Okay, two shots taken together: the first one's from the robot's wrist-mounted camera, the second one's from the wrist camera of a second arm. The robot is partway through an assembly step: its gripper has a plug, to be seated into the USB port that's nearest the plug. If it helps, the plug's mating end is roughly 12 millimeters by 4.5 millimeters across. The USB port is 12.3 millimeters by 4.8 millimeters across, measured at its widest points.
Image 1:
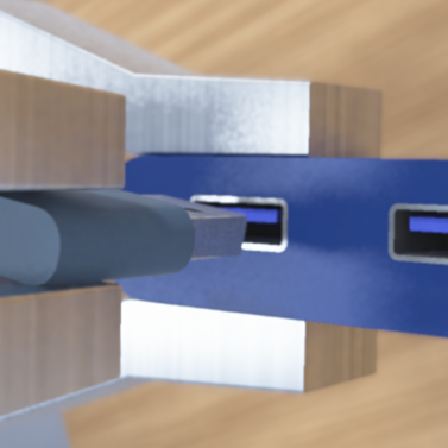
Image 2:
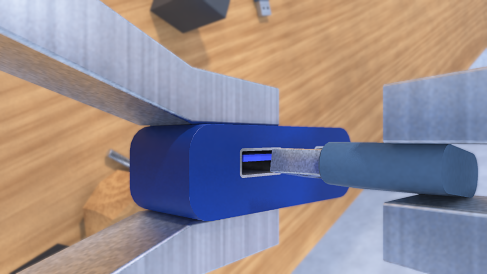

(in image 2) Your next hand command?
Turn the plug 9 degrees anticlockwise, as seen from its tail end. Then slide it straight in.

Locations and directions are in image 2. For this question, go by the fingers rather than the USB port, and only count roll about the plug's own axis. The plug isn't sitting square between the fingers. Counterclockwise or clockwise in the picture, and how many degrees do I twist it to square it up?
Counterclockwise, 9°

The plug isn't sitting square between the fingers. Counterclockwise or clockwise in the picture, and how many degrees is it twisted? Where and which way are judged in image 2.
Clockwise, 9°
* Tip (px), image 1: (200, 224)
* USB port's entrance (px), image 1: (236, 222)
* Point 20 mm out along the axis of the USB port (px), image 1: (128, 228)
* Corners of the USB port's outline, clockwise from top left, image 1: (193, 199), (283, 203), (282, 246), (192, 240)
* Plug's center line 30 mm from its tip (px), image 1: (9, 233)
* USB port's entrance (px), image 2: (262, 161)
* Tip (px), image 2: (289, 163)
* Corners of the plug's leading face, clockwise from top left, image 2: (271, 147), (308, 155), (306, 177), (268, 171)
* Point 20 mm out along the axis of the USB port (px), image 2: (346, 166)
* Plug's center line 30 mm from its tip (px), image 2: (448, 171)
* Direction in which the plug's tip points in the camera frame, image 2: [-0.72, 0.00, 0.69]
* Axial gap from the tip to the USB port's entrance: 7.3 mm
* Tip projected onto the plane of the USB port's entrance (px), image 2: (262, 161)
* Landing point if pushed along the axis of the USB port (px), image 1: (236, 222)

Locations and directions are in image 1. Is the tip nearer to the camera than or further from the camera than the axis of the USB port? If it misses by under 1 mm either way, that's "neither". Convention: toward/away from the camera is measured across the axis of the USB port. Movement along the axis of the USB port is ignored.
neither
